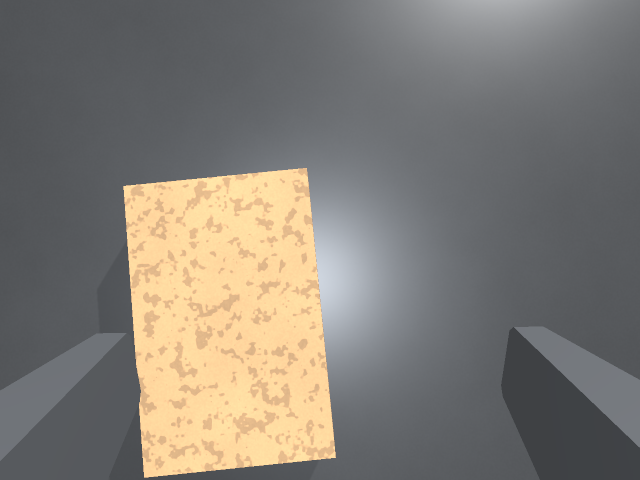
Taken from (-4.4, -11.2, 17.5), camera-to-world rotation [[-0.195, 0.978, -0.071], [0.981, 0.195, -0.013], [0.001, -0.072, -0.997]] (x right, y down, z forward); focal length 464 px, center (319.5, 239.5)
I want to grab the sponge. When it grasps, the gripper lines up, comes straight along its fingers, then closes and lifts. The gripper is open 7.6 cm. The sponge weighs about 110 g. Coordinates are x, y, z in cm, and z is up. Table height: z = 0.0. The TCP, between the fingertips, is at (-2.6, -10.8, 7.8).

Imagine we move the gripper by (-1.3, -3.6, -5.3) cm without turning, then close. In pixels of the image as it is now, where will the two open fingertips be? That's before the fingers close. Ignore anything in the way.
(100, 268) and (336, 265)

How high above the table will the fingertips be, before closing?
2.5 cm

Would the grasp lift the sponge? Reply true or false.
true

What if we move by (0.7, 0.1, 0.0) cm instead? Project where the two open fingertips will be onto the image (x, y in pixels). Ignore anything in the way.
(131, 399) and (502, 394)

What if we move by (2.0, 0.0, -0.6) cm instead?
(125, 453) and (479, 447)
